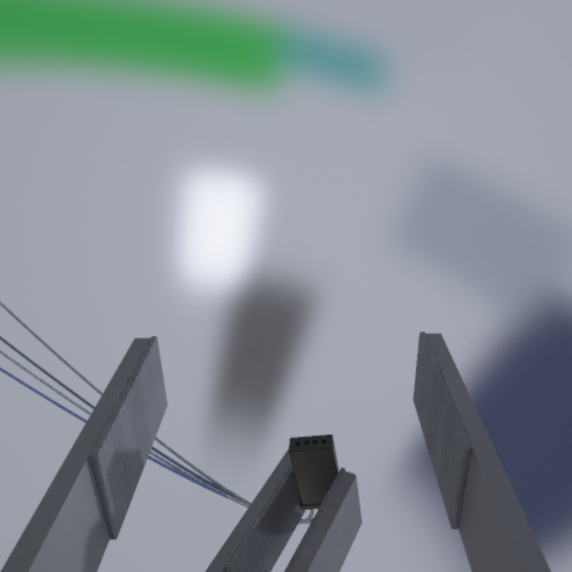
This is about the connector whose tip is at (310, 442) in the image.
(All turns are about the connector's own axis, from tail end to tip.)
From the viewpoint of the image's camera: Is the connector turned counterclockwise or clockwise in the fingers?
counterclockwise

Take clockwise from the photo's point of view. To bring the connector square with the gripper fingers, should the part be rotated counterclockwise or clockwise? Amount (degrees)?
28 deg clockwise

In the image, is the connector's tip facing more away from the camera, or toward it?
toward

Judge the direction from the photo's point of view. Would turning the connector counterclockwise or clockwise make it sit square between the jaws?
clockwise

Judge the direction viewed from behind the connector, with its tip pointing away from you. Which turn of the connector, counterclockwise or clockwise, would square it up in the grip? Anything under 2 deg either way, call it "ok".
counterclockwise
